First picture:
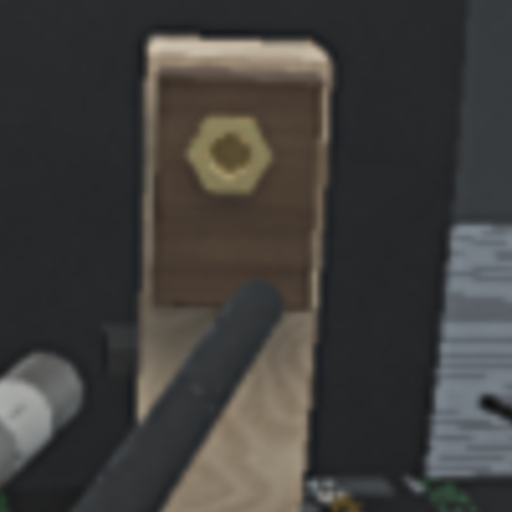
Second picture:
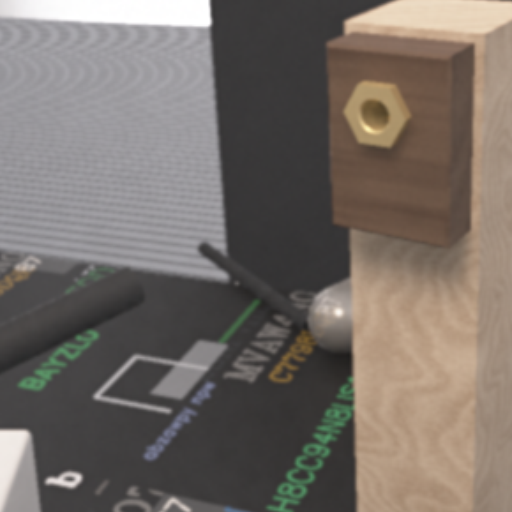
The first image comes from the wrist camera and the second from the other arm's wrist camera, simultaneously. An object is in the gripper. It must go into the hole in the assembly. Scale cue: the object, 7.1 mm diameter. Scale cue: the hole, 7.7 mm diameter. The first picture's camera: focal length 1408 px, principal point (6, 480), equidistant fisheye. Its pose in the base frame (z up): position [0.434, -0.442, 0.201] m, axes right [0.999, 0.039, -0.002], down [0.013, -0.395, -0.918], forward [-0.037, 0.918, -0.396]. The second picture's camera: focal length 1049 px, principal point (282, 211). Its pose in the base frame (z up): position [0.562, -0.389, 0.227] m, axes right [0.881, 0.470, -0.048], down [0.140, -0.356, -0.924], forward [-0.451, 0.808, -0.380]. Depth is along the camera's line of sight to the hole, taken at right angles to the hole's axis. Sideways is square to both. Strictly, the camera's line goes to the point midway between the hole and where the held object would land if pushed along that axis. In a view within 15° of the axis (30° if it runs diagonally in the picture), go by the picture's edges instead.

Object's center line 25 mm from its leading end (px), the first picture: (213, 372)
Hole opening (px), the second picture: (374, 115)
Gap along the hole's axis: 89.6 mm
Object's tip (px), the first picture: (259, 304)
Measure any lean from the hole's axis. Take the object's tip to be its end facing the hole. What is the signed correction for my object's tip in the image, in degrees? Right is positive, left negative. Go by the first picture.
-15°
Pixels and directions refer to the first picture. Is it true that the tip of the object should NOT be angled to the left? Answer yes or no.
no
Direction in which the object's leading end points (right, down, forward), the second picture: [0.74, -0.35, 0.58]
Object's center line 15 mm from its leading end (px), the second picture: (56, 322)
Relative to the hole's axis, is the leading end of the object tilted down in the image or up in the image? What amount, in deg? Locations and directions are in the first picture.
4° up
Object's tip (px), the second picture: (132, 286)
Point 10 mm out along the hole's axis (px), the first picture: (230, 164)
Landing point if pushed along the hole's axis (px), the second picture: (382, 135)
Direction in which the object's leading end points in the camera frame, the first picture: [0.37, -0.43, 0.82]
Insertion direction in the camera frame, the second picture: [0.55, -0.34, 0.76]
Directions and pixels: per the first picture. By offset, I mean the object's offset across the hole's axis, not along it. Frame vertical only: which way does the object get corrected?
Toward the top
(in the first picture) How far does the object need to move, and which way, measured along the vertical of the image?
4.4 mm toward the top
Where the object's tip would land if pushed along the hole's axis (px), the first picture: (239, 178)
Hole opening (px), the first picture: (229, 155)
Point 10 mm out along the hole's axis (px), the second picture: (352, 127)
